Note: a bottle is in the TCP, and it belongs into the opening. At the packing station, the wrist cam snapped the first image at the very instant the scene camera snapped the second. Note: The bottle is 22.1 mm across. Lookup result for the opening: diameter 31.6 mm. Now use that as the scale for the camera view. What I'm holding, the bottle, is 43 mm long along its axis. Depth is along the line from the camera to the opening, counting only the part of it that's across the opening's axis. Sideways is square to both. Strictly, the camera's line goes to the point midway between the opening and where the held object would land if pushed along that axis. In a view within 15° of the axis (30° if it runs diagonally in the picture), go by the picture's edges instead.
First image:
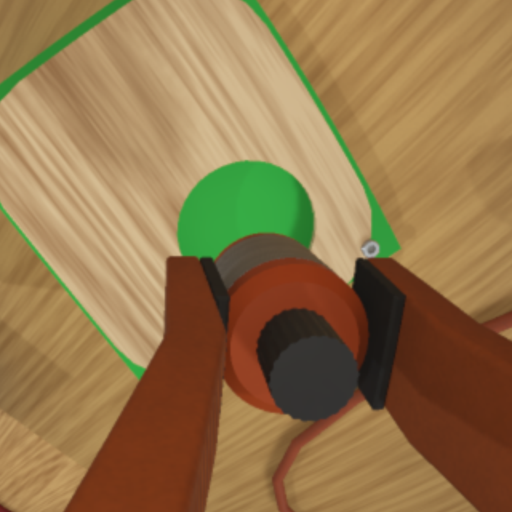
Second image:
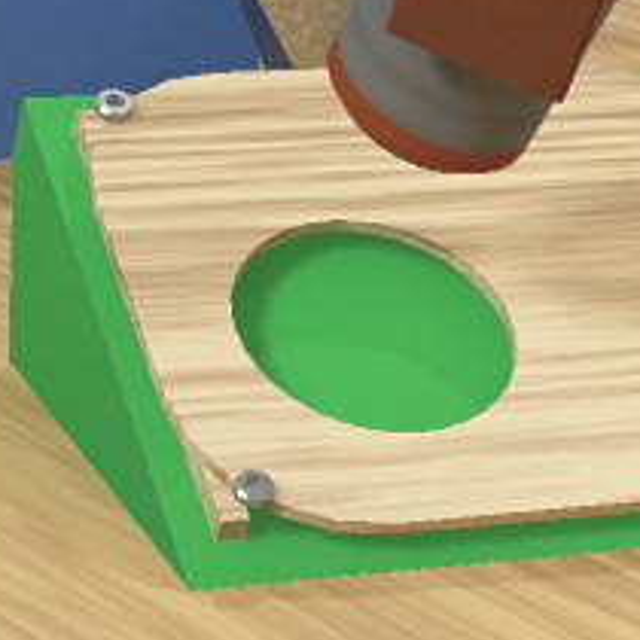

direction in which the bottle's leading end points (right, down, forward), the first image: [0.08, -0.23, 0.97]
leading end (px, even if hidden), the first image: (263, 290)
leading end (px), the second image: (420, 110)
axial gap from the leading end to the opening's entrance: 26.8 mm
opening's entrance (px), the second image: (374, 323)
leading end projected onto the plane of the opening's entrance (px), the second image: (356, 300)

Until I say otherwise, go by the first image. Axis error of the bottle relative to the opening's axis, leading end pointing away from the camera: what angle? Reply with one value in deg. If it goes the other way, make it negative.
10.3

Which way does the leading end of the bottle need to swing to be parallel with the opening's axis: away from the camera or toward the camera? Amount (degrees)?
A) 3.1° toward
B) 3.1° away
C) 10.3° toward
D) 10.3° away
C

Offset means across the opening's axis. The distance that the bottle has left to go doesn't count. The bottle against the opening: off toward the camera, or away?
away

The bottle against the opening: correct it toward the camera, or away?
toward the camera
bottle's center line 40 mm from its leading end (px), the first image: (309, 370)
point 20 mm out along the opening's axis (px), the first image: (268, 262)
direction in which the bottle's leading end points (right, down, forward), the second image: [-0.35, 0.59, 0.73]

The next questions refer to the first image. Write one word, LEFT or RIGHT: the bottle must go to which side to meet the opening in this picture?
RIGHT
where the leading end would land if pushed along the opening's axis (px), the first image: (236, 242)
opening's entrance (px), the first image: (248, 230)

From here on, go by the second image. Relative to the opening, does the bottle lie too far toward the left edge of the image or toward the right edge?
It lies too far toward the left edge.

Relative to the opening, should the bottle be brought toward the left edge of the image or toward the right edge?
It should be brought toward the right edge.

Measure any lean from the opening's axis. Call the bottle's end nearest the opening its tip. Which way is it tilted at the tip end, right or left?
left

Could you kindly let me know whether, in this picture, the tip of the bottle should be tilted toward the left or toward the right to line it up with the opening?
The tip should be tilted toward the right.
